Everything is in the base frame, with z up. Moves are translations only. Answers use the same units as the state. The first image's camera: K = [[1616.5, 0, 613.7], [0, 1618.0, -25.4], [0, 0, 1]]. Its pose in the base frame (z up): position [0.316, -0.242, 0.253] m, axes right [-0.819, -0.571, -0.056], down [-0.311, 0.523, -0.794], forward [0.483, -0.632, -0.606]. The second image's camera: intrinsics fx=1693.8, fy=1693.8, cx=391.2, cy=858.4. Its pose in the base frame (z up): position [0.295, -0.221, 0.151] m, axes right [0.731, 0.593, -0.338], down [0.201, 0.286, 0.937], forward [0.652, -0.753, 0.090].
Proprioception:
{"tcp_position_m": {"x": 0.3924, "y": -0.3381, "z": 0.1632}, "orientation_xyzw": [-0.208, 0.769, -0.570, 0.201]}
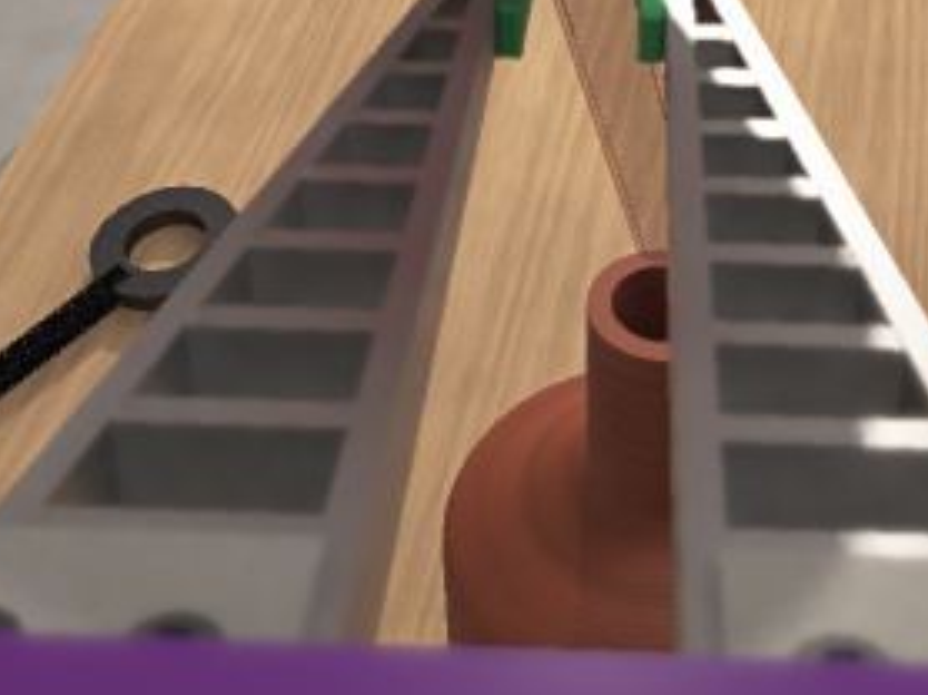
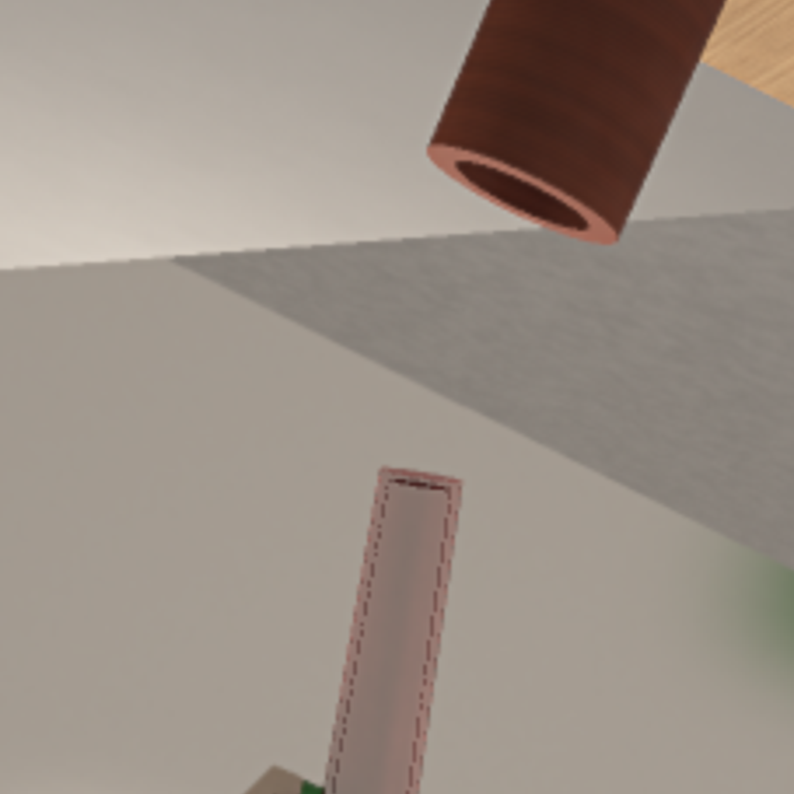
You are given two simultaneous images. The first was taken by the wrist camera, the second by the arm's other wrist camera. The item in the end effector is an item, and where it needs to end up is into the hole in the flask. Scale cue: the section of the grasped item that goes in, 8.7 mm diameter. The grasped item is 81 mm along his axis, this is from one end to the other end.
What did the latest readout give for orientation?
[-0.208, 0.769, -0.570, 0.201]
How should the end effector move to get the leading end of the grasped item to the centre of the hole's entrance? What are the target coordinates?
{"x": 0.4029, "y": -0.3515, "z": 0.1345}
